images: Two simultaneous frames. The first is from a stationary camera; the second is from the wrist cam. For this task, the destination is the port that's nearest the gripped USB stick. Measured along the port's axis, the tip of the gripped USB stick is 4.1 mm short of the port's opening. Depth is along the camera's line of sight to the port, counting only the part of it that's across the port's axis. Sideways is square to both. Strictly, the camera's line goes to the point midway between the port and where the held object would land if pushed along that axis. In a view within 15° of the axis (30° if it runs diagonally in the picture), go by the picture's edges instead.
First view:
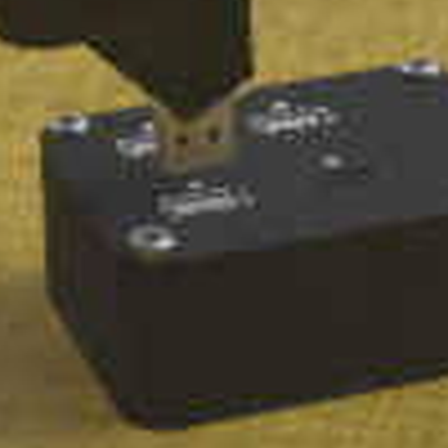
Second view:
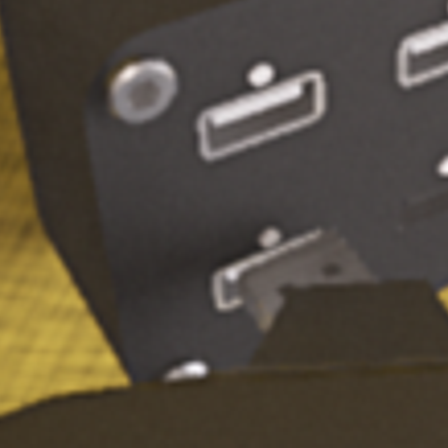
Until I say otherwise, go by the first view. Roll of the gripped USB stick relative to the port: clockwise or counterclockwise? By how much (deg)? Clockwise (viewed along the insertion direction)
Counterclockwise, 3°
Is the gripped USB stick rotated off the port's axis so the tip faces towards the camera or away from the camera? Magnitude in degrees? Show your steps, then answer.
If it were straight, the gripped USB stick would be seen about 64° from end-on
It's seen about 66° from end-on
Its tail end leans 66 - 64 = 2° away from the camera, so its tip points towards the camera
Answer: Towards, 2°
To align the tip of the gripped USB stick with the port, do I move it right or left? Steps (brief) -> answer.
Tip at (194, 165), port at (206, 201)
Gap along the axis ≈ 4.1 mm
Pushed straight in, it lands at (195, 188)
Its miss has a component of 10.9 px left
Scale that way ≈ 6.33 px/mm
Offset = 10.9 / 6.33 = 1.7 mm
Answer: Right
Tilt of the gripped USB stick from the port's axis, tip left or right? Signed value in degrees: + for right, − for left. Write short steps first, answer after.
Tip at (194, 165)
10 mm back along its center line: (192, 106)
If it were straight, that would be at (193, 107)
The difference has a component of 1.2 px left
At about 6.4 px/mm, that's 1.2 / 6.4 = 0.2 mm
Its tail end leans asin(0.2 / 10) = 1° that way, so its tip points right
Answer: 1
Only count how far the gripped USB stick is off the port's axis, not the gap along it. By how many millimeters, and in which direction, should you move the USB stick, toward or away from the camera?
4.8 mm toward the camera
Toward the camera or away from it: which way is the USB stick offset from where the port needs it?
Away
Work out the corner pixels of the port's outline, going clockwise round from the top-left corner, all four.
(162, 201), (238, 188), (250, 202), (173, 215)
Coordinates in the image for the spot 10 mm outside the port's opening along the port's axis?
(205, 144)
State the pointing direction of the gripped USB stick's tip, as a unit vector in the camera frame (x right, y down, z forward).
[0.06, 0.91, 0.41]
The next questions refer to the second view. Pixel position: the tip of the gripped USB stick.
(286, 262)
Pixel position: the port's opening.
(270, 270)
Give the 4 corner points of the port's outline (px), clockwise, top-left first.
(218, 275), (319, 234), (320, 265), (222, 306)
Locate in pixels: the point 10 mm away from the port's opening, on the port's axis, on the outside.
(314, 329)
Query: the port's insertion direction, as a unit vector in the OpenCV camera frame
[-0.50, -0.54, 0.68]
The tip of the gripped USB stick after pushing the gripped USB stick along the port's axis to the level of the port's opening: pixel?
(268, 239)
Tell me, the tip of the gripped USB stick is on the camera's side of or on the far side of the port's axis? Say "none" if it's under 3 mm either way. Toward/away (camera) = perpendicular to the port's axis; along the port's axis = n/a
Camera's side
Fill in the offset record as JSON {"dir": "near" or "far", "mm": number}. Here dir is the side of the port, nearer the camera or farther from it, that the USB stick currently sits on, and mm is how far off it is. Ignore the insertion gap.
{"dir": "near", "mm": 4.8}
